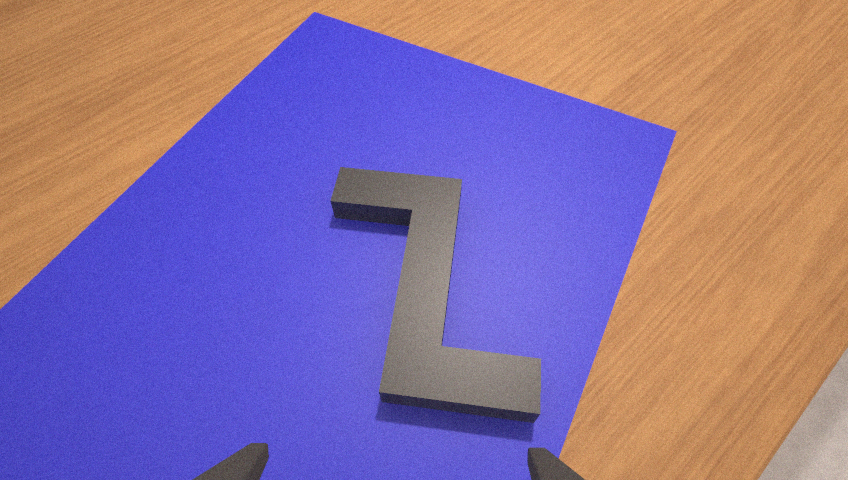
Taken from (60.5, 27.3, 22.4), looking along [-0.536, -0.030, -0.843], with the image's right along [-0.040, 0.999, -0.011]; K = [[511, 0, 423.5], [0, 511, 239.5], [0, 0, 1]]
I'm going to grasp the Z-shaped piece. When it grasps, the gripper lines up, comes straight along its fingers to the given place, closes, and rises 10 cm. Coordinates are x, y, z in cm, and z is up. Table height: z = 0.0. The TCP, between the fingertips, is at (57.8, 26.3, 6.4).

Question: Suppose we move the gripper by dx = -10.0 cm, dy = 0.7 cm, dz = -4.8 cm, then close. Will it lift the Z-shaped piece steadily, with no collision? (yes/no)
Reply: no
